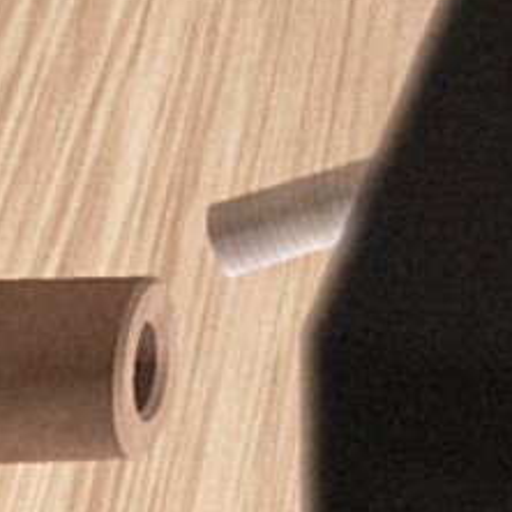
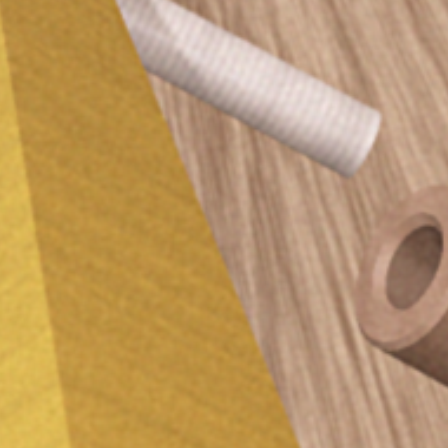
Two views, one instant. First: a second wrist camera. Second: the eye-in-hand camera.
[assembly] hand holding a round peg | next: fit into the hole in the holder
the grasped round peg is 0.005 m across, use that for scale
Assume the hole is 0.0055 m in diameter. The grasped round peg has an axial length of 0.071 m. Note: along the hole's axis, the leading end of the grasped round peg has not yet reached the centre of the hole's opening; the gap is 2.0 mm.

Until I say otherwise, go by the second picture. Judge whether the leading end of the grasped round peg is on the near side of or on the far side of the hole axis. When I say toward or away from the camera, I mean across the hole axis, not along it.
Far side
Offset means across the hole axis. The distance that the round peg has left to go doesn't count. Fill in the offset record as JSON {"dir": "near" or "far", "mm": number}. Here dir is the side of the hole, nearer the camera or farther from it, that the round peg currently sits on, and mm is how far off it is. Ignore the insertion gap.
{"dir": "far", "mm": 8.1}
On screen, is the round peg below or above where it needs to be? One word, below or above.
above
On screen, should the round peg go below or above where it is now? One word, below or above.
below
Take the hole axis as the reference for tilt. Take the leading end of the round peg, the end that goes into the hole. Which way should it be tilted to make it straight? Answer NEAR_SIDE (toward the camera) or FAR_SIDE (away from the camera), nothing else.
FAR_SIDE
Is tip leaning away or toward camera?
toward
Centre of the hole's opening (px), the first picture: x=152, y=365
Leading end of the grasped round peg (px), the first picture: x=220, y=240
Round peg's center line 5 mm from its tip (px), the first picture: x=296, y=216
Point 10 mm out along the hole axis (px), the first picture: x=322, y=360
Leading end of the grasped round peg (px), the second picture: x=362, y=145
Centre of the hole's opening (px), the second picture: x=407, y=262
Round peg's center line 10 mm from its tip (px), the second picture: x=231, y=74
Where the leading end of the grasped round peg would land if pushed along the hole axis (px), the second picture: x=385, y=158
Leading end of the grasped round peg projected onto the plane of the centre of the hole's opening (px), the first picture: x=188, y=240
